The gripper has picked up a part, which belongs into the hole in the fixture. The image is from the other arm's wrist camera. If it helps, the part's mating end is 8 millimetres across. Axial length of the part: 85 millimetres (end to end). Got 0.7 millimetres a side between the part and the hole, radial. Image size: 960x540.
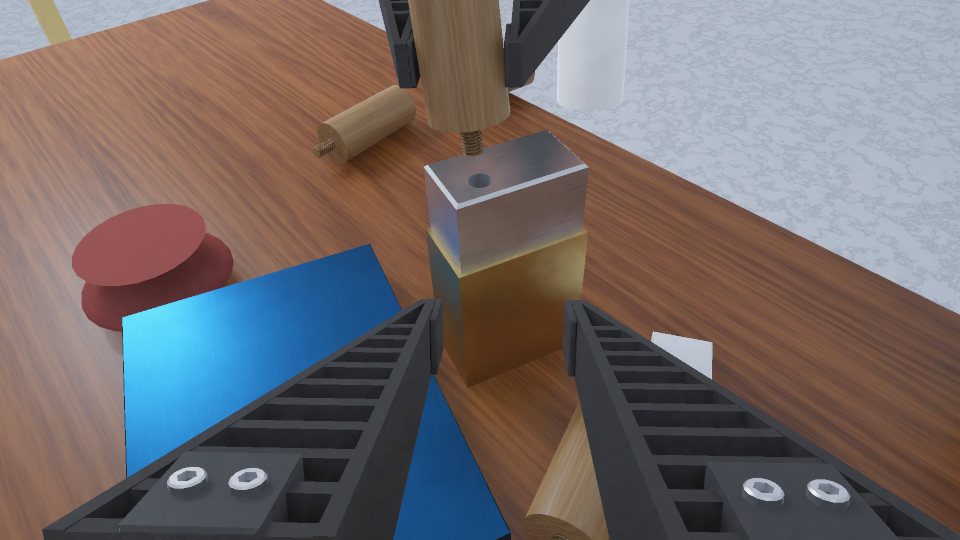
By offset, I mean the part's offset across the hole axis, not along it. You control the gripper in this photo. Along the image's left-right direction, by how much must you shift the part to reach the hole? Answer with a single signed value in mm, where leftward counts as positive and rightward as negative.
-1.9 mm

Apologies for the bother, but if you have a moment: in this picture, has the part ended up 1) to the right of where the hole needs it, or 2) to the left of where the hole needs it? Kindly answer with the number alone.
2

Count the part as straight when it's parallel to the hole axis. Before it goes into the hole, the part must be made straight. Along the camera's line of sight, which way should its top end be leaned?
Toward the camera

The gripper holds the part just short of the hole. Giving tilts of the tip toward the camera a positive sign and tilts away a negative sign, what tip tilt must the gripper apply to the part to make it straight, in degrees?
-10°

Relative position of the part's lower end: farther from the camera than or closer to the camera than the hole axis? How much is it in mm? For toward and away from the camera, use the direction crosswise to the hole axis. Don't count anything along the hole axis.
farther, 5.0 mm

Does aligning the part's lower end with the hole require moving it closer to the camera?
yes

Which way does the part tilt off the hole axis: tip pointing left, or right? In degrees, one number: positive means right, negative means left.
4

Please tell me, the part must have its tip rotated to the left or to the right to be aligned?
To the left.
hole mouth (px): [479, 180]
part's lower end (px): [473, 153]
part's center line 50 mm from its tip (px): [455, 15]
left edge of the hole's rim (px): [467, 181]
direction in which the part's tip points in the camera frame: [0.12, 0.83, 0.55]
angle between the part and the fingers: 83°
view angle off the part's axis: 67°
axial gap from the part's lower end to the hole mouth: 9.4 mm
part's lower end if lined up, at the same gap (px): [479, 160]
